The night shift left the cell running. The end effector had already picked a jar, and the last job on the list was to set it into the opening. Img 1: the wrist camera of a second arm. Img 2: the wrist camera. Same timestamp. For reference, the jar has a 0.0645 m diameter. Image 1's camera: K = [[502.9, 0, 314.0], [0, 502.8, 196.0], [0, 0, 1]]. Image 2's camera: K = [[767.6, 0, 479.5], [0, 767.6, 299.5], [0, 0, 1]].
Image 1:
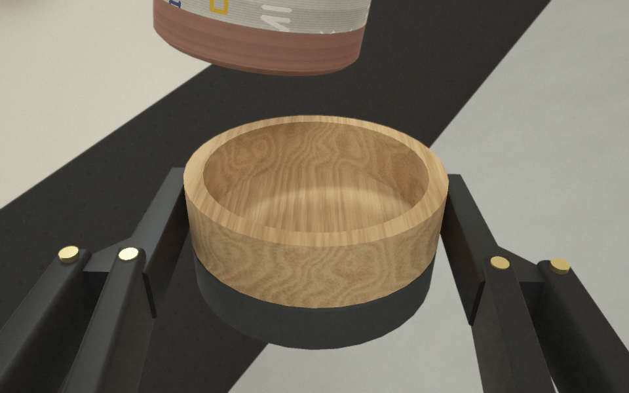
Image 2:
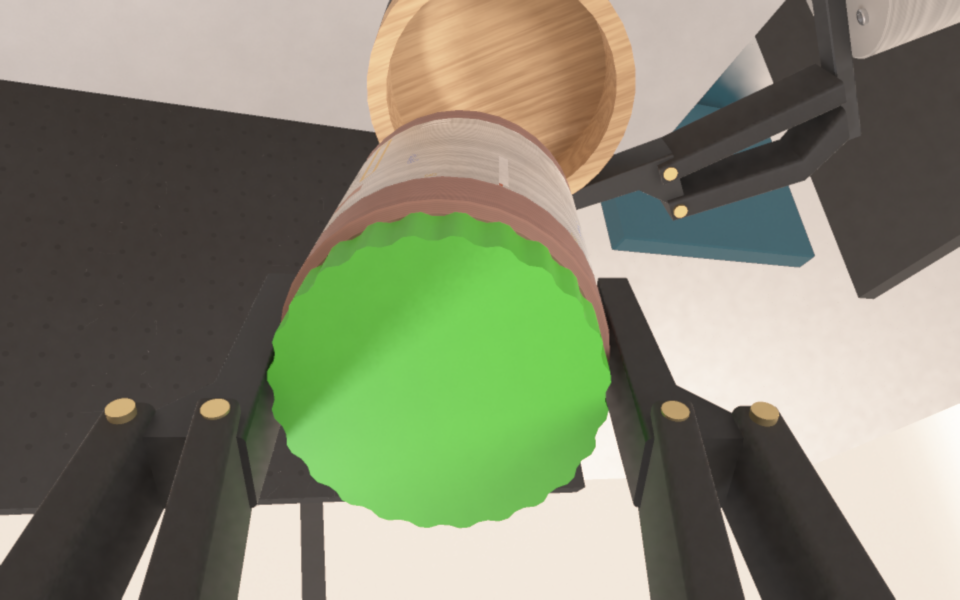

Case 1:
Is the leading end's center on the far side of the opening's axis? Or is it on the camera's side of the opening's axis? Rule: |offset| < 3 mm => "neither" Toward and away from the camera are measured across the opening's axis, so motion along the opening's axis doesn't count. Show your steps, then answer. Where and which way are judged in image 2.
Image 2: leading end at x=462, y=220, opening at x=501, y=96
Image 1: leading end at x=258, y=41, opening at x=316, y=166
Let g be the gap along the axis, d the offset away from image 2's camera, and s the offset to the right in image 2
s ≈ -14.7 mm
In image 2 it looks 32.5 mm out along the axis: 0.32 g + 0.94 d + 0.09 s = 32.5
In image 1 it looks 39.7 mm out along the axis: 0.88 g + 0.14 d - 0.46 s = 39.7
Solving: g = 33.5 mm, d = 24.6 mm
Answer: far side

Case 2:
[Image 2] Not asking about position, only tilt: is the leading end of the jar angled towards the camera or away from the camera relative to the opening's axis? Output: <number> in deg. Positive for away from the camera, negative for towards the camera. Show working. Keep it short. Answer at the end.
Leading end at x=462, y=220
50 mm back along its center line: x=452, y=292
If it were straight, that would be at x=464, y=318
The difference has a component of 25.3 px towards the camera
At about 3.58 px/mm, that's 25.3 / 3.58 = 7.1 mm
Its rear end leans asin(7.1 / 50) = 8° that way, so its leading end points away from the camera
Answer: +8

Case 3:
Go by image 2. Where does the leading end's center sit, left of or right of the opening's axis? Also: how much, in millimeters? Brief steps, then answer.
Leading end at x=462, y=220, opening at x=501, y=96
Gap along the axis ≈ 33.6 mm
Pushed straight in, it lands at x=461, y=173
Its miss has a component of 46.3 px left
Scale that way ≈ 3.15 px/mm
Offset = 46.3 / 3.15 = 14.7 mm
Answer: left, 14.7 mm

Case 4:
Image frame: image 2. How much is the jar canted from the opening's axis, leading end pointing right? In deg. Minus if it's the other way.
+2
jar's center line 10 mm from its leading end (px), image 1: x=262, y=8
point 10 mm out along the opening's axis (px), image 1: x=316, y=138
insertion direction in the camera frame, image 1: [-0.02, 0.85, 0.53]
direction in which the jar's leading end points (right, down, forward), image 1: [-0.17, 0.83, 0.53]
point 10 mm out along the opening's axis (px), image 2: x=503, y=106
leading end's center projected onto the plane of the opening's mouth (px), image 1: x=262, y=136

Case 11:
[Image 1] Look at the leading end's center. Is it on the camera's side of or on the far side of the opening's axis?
far side

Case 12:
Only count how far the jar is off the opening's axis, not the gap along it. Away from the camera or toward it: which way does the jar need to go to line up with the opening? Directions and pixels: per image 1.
toward
